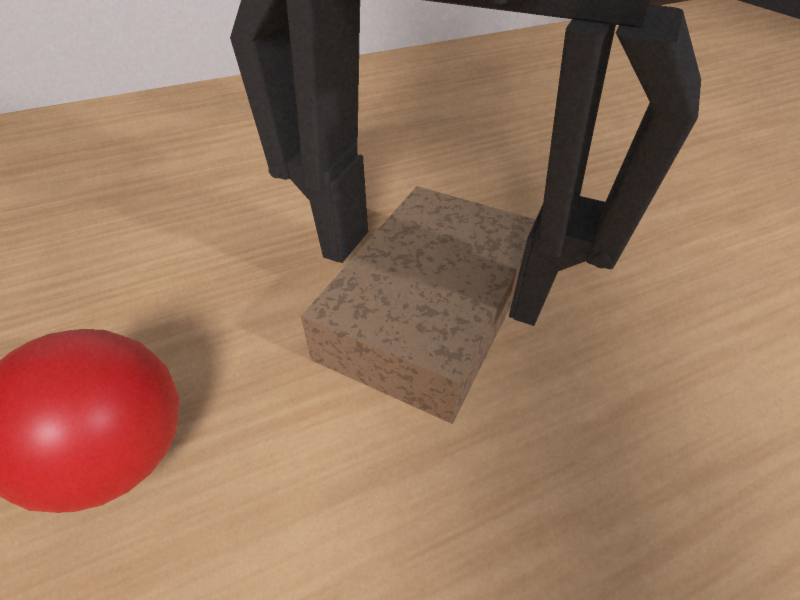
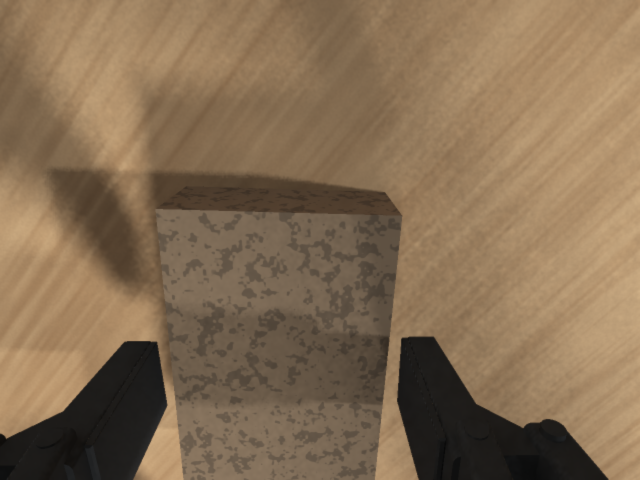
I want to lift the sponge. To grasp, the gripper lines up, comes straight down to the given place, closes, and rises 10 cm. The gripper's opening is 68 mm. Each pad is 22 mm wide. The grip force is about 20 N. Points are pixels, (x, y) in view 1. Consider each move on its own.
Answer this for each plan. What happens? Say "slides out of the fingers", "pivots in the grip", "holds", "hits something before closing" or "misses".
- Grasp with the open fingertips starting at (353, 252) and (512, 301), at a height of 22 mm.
holds
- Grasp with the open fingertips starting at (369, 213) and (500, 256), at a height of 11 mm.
hits something before closing
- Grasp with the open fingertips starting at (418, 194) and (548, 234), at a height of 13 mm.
slides out of the fingers
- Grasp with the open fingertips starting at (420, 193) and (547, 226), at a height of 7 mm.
misses
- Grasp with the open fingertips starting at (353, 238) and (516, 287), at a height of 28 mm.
misses
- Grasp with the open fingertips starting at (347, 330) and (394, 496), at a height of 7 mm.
hits something before closing
